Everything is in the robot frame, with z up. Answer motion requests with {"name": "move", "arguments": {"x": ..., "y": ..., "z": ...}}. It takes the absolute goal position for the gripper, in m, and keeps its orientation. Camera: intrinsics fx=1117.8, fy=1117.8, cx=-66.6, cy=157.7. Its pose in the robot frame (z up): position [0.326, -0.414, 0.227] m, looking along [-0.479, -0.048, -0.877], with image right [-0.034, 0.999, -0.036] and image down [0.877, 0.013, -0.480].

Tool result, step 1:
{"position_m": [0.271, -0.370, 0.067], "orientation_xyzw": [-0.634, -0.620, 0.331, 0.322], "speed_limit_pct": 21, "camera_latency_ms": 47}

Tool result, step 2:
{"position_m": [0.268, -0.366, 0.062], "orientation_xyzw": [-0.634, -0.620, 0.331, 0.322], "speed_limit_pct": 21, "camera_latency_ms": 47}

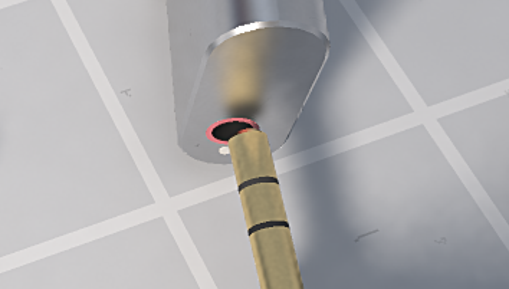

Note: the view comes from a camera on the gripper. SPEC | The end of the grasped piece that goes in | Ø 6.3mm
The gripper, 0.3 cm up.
{"name": "move", "arguments": {"x": 0.268, "y": -0.366, "z": 0.065}}
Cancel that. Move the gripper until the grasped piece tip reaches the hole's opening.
{"name": "move", "arguments": {"x": 0.266, "y": -0.368, "z": 0.060}}
